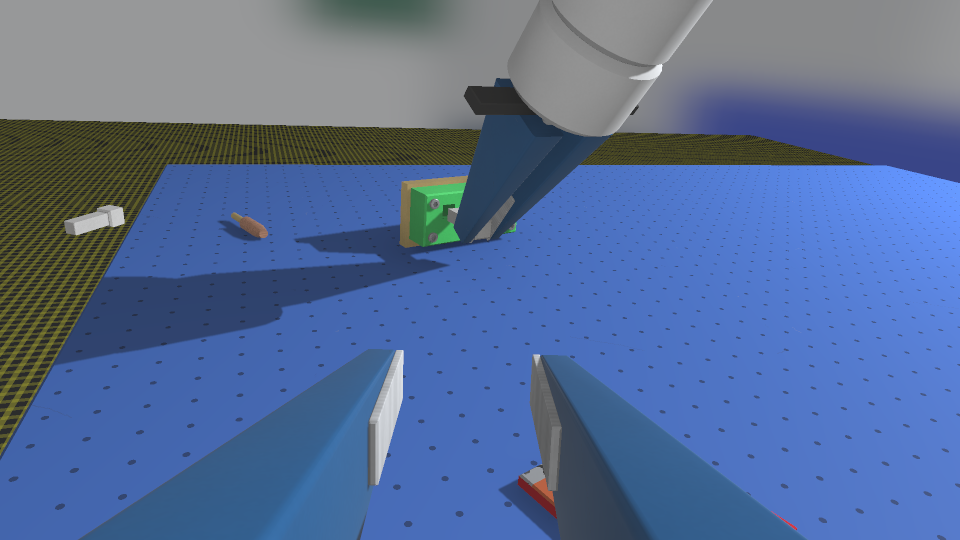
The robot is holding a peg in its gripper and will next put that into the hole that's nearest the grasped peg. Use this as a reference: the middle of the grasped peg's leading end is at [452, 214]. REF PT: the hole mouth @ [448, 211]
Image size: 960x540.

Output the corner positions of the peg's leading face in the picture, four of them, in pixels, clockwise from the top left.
[447, 208], [458, 207], [457, 219], [447, 220]

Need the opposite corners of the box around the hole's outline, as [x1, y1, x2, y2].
[442, 203, 455, 218]

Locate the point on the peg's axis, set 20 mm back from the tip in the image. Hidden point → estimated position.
[472, 224]

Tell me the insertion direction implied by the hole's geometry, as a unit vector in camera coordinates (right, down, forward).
[-0.58, -0.33, 0.74]

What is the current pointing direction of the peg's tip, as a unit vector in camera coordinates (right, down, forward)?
[-0.56, -0.33, 0.76]

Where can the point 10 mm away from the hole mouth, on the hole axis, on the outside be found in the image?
[458, 216]

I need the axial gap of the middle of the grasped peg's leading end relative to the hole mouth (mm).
2.0

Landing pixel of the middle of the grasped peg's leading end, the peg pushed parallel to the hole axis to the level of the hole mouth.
[450, 213]

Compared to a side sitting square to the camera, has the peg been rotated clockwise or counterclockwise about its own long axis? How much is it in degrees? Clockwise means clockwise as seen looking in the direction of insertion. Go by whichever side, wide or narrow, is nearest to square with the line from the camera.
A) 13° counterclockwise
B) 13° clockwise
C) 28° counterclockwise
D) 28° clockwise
C

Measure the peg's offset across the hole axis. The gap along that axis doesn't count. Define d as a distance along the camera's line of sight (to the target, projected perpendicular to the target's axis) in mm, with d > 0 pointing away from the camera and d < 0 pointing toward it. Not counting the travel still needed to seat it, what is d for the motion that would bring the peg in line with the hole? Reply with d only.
-2.0

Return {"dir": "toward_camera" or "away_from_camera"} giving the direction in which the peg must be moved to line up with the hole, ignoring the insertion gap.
{"dir": "toward_camera"}

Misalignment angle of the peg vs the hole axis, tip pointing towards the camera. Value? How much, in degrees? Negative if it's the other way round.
-1
